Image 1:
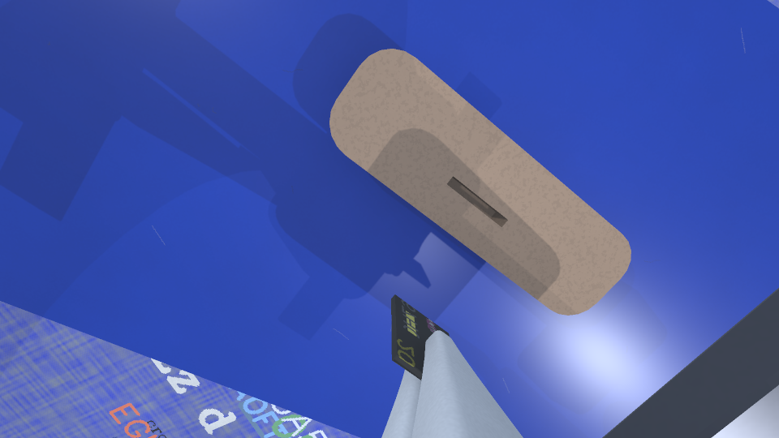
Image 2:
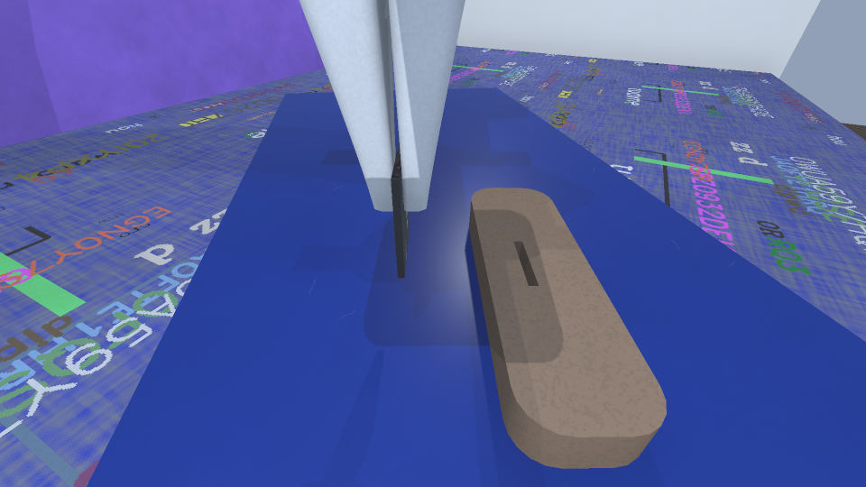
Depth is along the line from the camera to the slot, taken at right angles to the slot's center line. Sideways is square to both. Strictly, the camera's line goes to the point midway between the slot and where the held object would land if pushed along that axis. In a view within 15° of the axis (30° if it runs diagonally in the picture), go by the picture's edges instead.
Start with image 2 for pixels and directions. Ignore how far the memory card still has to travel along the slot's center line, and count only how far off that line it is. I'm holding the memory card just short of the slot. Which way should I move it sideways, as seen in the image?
Right.
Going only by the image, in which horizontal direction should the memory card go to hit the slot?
Rightward
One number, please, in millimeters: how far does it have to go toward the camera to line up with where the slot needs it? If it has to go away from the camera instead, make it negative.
-13.5 mm
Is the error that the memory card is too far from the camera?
No
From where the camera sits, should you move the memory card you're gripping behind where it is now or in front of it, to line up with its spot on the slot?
Behind
